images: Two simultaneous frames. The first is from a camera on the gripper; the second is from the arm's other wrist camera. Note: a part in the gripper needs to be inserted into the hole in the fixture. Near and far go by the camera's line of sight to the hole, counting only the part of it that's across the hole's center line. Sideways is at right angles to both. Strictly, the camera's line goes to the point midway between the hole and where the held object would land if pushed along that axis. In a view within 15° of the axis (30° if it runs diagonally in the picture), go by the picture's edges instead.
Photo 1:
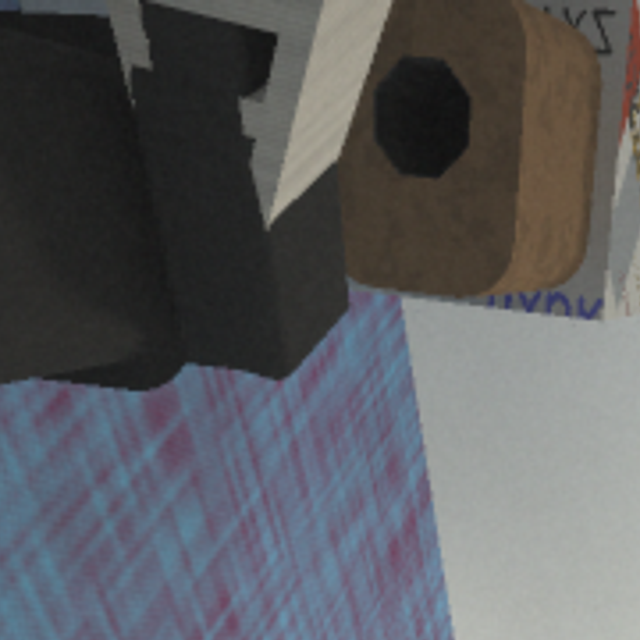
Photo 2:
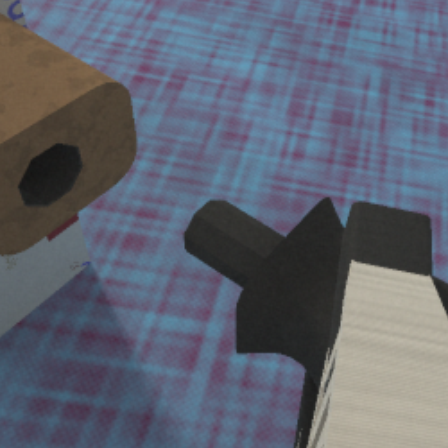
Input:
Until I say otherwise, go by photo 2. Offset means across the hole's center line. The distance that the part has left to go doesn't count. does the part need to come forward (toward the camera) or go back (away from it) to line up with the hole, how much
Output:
forward, 9.9 mm
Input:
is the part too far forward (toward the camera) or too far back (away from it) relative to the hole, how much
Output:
too far back, 9.9 mm
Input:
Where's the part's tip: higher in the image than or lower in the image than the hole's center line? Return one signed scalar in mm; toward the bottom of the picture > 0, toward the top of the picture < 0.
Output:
-6.7
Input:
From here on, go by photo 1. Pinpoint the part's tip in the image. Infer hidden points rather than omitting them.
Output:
x=279, y=217
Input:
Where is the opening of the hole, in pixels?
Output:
x=421, y=118
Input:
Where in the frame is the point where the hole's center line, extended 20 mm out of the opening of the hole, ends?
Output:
x=339, y=100
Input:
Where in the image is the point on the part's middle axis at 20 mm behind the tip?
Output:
x=165, y=212
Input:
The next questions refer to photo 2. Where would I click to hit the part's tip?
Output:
x=203, y=223
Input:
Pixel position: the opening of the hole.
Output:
x=52, y=175
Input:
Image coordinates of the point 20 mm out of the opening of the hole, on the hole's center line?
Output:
x=145, y=236
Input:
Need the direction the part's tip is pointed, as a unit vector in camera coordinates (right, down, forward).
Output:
[-0.85, -0.47, 0.25]
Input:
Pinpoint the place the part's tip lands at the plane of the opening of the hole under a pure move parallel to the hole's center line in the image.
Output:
x=107, y=163
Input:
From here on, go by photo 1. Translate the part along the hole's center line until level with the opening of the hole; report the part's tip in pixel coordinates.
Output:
x=373, y=220
